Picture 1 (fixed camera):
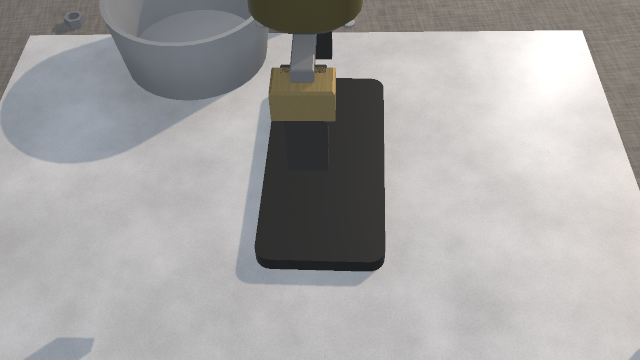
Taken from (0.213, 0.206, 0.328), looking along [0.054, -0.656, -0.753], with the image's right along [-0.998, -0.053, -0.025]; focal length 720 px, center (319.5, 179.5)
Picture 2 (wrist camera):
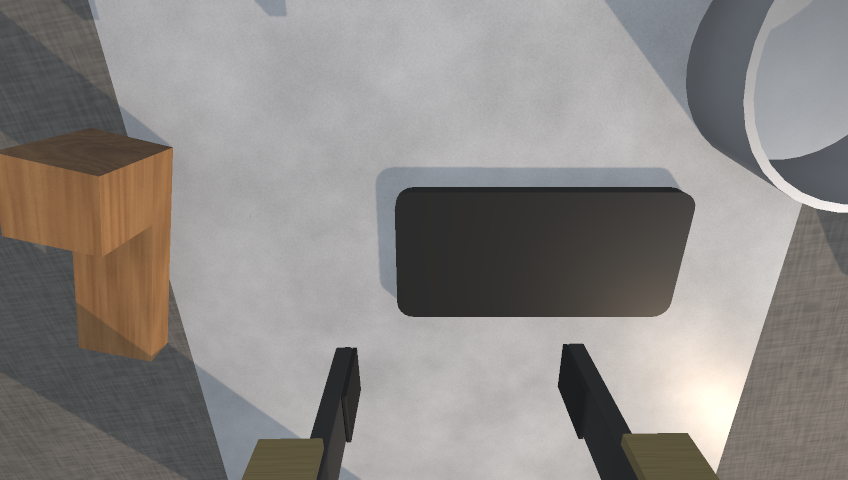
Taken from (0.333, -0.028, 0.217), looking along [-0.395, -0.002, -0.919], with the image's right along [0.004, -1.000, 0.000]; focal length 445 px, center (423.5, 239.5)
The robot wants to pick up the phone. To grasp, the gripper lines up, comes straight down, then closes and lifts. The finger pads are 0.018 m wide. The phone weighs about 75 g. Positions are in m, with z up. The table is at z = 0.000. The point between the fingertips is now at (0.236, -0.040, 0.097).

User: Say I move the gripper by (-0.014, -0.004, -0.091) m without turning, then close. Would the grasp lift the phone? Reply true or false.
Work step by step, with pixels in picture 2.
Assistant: Open fingertips: (391, 276) and (516, 274)
Their height above the table: 0.006 m
Way in: a finger hits the phone at (517, 290).
Answer: false
